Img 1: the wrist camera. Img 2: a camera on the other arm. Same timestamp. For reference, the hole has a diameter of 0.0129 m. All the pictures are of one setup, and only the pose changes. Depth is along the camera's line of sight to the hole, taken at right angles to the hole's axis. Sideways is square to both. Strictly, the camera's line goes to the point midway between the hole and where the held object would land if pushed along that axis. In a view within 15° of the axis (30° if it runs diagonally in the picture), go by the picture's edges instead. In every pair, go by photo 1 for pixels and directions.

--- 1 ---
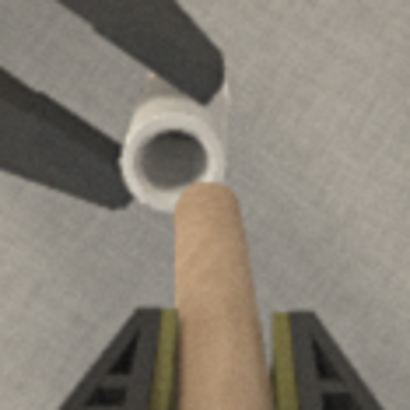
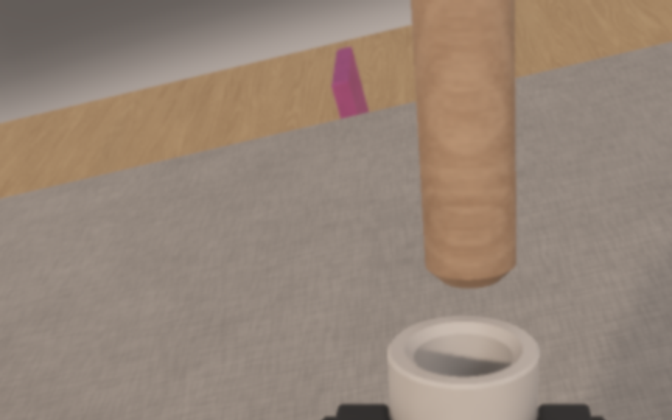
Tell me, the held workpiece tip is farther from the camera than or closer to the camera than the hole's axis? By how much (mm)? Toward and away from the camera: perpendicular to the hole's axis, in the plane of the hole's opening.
Farther, 5 mm
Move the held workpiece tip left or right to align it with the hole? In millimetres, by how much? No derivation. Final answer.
Left, 7 mm
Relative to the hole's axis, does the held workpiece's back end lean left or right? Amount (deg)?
Right, 4°
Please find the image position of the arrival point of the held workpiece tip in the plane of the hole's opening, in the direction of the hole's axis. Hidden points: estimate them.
(208, 195)
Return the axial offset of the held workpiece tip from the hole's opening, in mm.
6 mm

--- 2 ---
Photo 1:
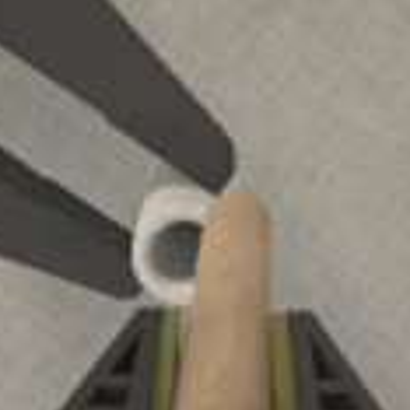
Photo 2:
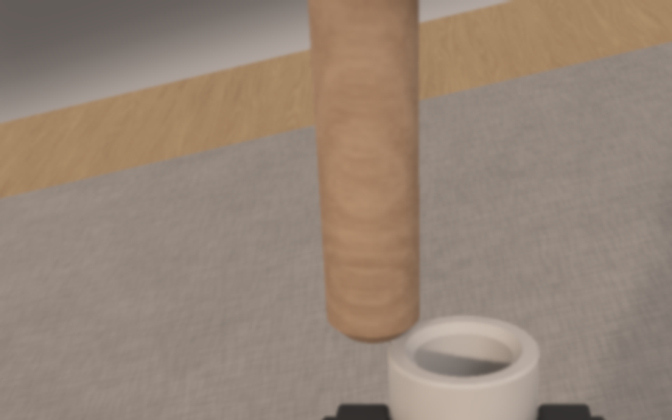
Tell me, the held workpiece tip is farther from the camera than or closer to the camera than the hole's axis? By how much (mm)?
Closer, 8 mm
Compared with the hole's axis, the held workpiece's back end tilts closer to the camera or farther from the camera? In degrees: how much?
0°
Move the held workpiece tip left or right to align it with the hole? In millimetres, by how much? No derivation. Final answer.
Left, 9 mm
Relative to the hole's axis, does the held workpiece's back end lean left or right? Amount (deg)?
Left, 2°
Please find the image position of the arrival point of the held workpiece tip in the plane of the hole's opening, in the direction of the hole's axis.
(238, 218)
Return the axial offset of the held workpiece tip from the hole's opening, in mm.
1 mm

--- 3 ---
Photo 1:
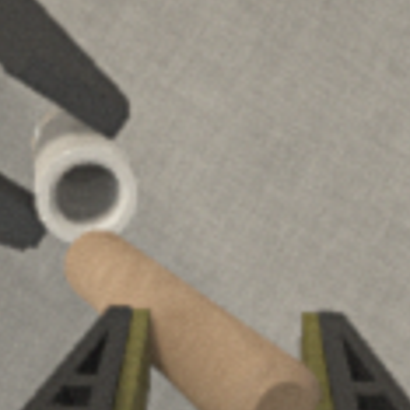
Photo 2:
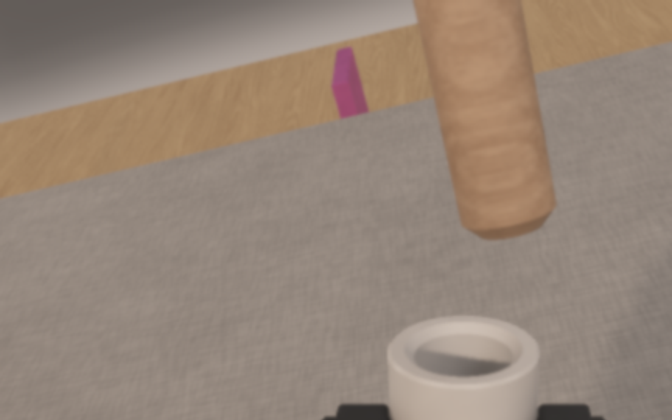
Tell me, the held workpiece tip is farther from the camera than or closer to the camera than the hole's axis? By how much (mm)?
Farther, 7 mm
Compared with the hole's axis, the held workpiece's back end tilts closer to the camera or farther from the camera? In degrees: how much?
Closer, 3°
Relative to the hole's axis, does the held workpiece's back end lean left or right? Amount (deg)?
Right, 14°
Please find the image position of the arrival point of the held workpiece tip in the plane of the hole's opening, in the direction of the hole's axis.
(88, 233)
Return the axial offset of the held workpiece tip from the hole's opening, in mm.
14 mm

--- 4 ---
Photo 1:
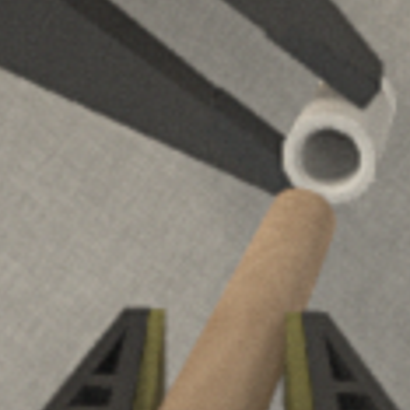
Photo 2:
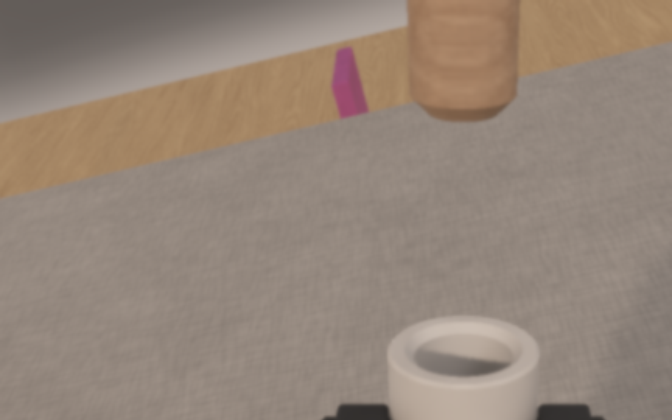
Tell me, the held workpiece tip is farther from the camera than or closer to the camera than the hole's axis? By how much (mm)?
0 mm
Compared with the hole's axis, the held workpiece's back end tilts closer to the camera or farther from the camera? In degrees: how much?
0°
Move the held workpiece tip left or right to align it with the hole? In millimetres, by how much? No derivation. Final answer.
0 mm
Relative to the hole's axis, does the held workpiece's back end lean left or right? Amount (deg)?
0°
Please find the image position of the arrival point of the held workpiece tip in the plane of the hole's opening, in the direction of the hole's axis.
(329, 159)
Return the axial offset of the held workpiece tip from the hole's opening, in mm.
30 mm

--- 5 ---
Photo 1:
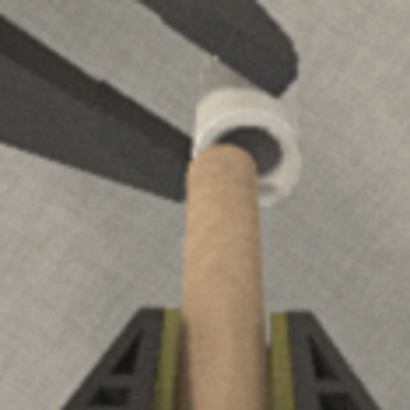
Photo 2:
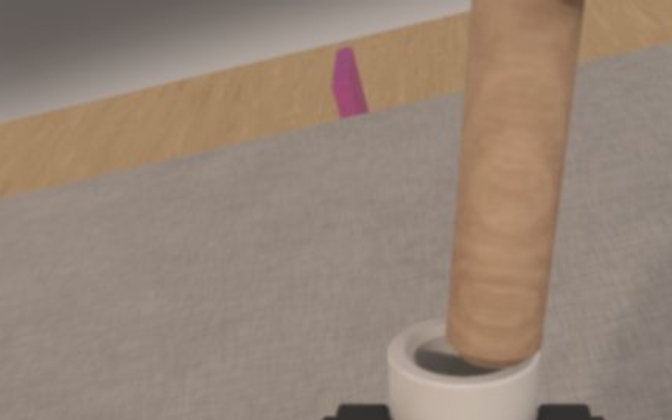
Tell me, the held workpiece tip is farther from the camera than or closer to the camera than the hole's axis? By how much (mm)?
Farther, 1 mm
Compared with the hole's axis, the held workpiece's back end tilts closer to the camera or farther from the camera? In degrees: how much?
Farther, 6°
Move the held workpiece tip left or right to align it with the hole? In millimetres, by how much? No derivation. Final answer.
Right, 5 mm
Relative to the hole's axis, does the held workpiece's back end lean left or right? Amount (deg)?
0°
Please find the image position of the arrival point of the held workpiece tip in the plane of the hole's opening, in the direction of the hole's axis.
(222, 166)
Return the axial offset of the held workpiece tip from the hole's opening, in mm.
1 mm
